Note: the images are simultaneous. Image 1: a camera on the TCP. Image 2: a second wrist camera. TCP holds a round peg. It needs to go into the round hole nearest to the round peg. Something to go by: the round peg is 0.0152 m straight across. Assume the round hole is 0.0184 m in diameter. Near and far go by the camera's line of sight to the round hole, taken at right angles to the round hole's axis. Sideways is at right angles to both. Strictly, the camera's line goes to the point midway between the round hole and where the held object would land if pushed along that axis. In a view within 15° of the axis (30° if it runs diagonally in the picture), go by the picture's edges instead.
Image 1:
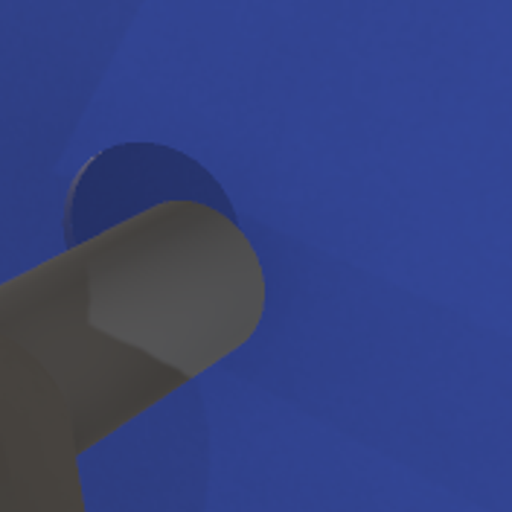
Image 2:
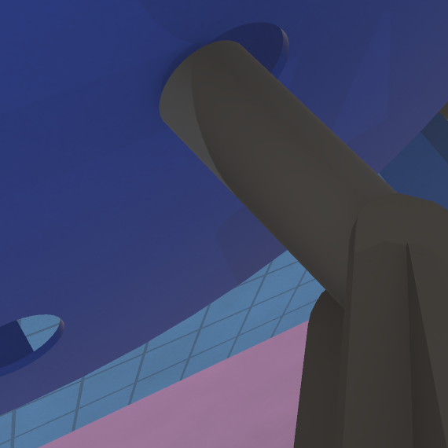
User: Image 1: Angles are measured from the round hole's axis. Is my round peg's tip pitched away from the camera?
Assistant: No.

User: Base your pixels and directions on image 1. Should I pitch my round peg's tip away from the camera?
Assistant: Yes.

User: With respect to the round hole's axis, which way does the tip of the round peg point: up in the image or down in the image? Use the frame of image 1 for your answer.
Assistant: Down

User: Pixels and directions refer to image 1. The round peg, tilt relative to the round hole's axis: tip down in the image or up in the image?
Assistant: Down

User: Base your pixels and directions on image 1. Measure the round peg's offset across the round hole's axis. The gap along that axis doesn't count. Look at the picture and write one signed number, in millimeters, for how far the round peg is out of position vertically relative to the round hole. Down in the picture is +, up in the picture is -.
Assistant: +5.5 mm

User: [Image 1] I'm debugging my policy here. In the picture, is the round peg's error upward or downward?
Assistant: Downward

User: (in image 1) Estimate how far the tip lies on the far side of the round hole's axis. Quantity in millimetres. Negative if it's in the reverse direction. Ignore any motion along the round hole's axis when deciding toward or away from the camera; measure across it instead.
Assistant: -1.4
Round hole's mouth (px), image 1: [148, 237]
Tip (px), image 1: [190, 279]
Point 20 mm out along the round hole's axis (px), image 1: [41, 316]
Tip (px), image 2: [205, 85]
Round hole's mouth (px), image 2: [235, 73]
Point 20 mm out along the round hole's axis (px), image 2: [312, 173]
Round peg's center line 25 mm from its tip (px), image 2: [324, 203]
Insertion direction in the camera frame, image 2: [-0.58, -0.75, 0.32]
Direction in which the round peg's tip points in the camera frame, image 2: [-0.68, -0.67, 0.30]
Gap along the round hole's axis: 1.2 mm
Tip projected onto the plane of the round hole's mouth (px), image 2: [200, 80]
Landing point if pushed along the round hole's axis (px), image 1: [196, 275]
